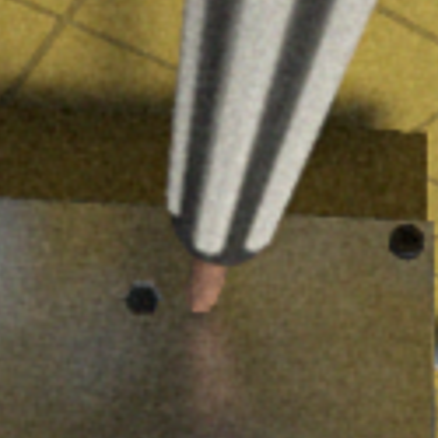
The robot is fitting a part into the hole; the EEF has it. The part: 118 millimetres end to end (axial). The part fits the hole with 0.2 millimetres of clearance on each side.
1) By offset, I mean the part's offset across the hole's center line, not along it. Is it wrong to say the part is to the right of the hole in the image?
No
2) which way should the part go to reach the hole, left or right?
left
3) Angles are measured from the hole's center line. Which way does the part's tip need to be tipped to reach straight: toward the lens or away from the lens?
Toward the lens, by 10°.
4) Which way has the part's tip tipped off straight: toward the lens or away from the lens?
Away from the lens, by 10°.
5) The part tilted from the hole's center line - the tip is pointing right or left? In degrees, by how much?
left, 3°
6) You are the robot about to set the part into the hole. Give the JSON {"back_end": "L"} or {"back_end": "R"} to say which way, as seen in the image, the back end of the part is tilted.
{"back_end": "R"}
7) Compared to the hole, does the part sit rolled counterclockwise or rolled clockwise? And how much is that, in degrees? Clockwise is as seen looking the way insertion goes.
Can't tell exactly from this view: probably between 12° clockwise and 17° counterclockwise. A closer look or another angle would help.
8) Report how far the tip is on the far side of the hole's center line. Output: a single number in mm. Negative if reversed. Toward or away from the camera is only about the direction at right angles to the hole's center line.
-2.7
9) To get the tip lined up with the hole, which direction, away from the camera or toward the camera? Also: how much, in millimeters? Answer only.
away, 2.7 mm
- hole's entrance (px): (142, 298)
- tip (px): (200, 299)
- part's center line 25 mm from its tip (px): (211, 258)
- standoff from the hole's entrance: 3.7 mm
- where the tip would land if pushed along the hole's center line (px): (201, 307)
